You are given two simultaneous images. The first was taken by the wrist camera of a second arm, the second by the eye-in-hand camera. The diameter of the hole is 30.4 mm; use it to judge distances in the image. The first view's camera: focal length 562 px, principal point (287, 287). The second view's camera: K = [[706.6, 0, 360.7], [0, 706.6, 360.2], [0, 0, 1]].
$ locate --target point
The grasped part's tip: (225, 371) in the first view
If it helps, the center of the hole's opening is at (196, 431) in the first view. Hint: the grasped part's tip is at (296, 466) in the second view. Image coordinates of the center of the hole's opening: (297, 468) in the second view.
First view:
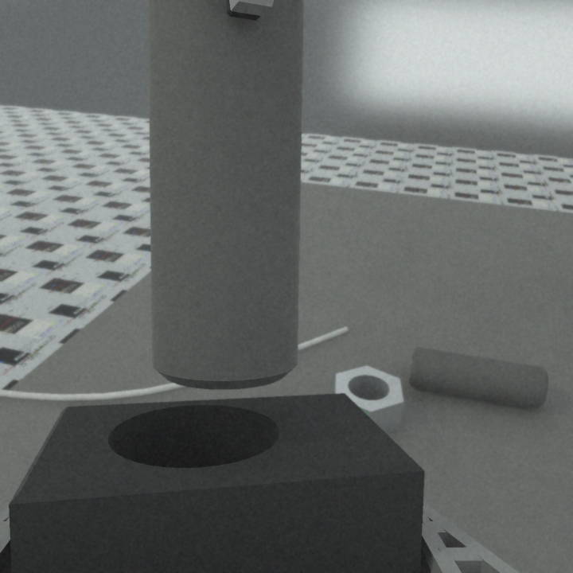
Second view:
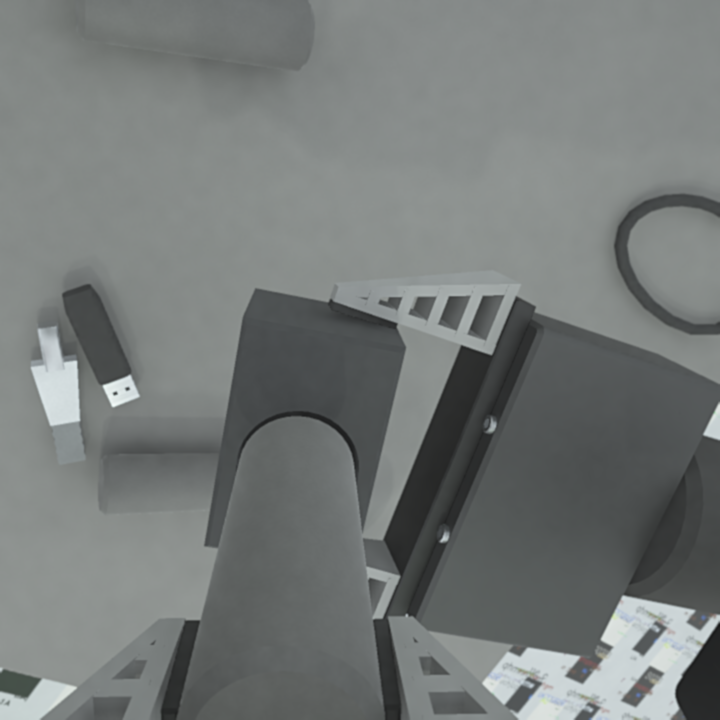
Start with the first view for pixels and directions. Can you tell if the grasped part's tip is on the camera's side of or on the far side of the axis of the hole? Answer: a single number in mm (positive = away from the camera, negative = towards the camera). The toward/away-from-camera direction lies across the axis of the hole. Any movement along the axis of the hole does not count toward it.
1
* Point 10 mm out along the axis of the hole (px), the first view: (196, 377)
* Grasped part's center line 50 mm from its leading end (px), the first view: (226, 87)
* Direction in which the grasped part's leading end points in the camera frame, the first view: [-0.02, 0.99, 0.11]
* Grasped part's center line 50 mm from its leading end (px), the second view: (289, 596)
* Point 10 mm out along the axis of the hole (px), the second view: (297, 486)
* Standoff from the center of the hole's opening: 11 mm
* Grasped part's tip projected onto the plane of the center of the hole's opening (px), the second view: (297, 447)
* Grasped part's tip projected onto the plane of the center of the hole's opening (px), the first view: (225, 427)
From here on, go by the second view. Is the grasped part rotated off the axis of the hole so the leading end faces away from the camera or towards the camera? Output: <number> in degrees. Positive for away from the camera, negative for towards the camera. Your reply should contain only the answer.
0
